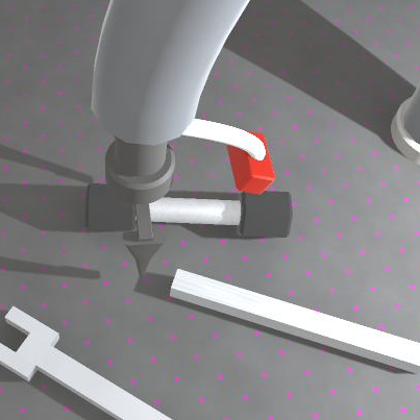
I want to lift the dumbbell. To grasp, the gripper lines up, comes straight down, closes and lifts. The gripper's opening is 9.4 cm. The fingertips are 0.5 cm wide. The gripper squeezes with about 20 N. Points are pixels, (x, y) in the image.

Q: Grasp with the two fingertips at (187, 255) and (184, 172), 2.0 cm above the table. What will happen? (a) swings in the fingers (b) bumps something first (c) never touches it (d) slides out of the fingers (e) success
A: e
